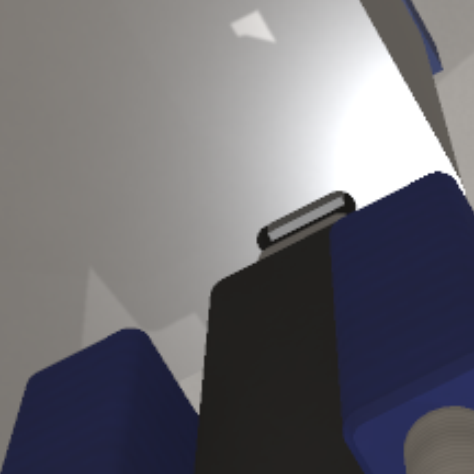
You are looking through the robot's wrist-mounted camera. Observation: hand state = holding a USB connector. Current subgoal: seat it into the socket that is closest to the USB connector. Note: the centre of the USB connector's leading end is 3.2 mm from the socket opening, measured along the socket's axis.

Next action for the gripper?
It's lined up and straight, so push it straight in.
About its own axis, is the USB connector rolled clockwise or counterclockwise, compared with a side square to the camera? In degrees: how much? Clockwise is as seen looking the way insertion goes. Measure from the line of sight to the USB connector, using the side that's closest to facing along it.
Counterclockwise, 27°
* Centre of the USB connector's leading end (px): (306, 243)
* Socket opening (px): (306, 223)
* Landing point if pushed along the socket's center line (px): (306, 223)
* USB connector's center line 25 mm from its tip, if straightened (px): (313, 446)
